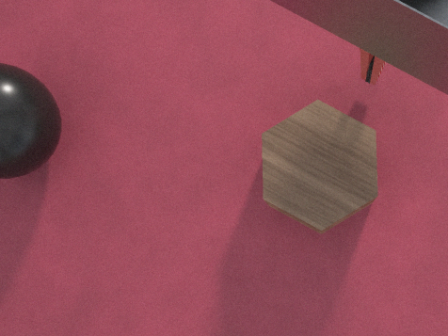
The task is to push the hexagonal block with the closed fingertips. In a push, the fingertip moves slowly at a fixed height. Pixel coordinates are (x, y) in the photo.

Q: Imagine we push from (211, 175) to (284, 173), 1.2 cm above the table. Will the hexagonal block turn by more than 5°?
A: No
